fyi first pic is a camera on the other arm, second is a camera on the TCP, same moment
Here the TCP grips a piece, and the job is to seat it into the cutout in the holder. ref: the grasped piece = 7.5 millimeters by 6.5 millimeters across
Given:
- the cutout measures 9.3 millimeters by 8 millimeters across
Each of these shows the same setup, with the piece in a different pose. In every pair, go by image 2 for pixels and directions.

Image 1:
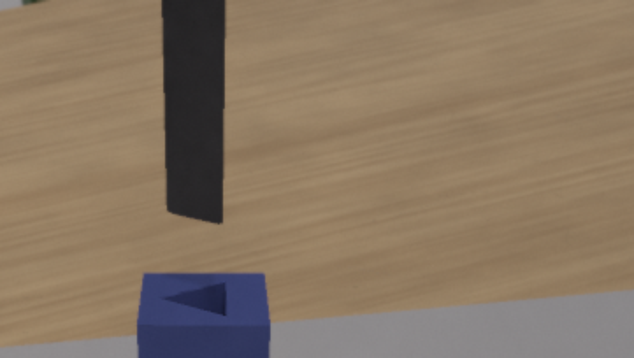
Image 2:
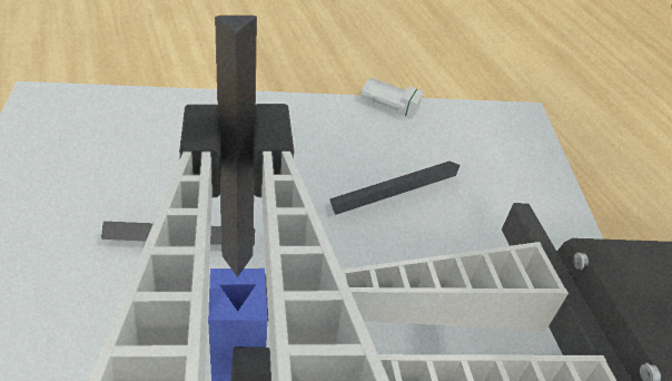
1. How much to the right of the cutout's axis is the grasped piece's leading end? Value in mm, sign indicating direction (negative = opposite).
0.0

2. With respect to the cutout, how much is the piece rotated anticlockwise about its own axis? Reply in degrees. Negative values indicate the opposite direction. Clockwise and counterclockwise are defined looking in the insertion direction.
0
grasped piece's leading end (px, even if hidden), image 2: [237, 264]
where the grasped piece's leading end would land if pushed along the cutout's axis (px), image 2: [237, 293]

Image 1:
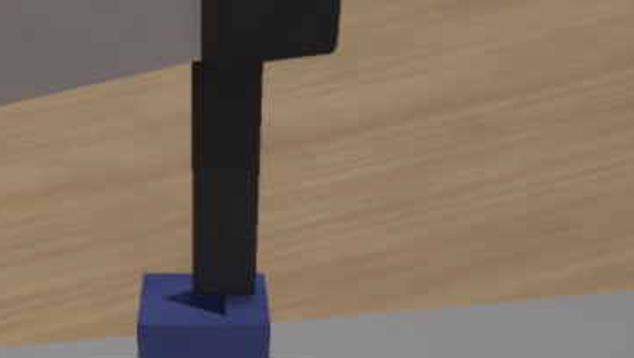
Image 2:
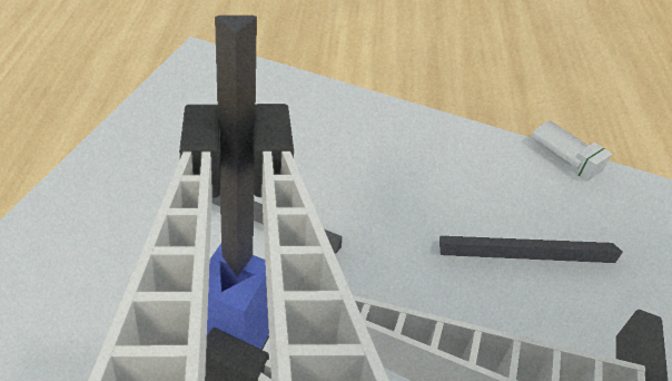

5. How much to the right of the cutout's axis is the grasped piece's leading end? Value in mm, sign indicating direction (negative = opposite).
+1.3

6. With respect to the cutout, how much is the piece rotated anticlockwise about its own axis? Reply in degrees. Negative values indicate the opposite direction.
+27
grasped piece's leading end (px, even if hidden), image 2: [237, 264]
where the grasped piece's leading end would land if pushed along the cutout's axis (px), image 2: [237, 267]

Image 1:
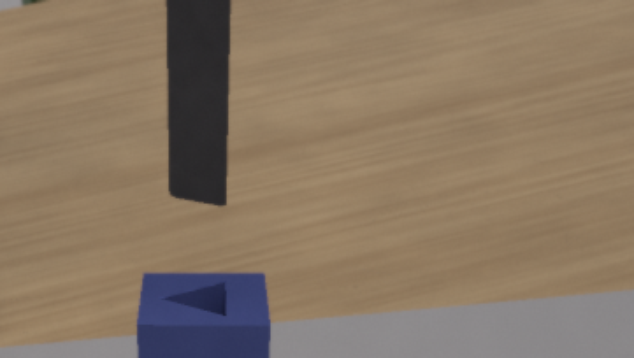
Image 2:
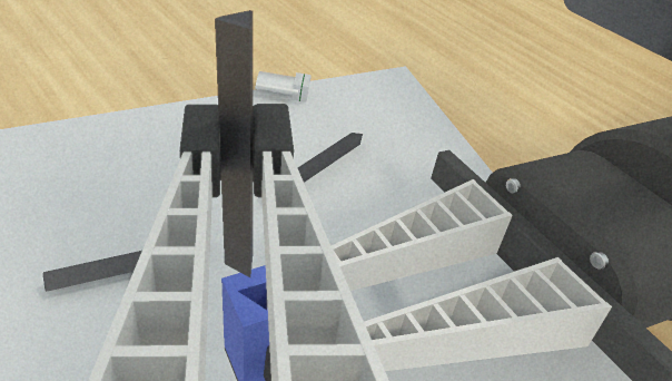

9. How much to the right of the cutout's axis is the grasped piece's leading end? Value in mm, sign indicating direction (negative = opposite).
-3.8

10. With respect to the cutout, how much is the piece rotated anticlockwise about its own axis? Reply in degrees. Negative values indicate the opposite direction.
+4
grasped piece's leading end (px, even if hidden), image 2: [242, 266]
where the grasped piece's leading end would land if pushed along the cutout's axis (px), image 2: [243, 297]
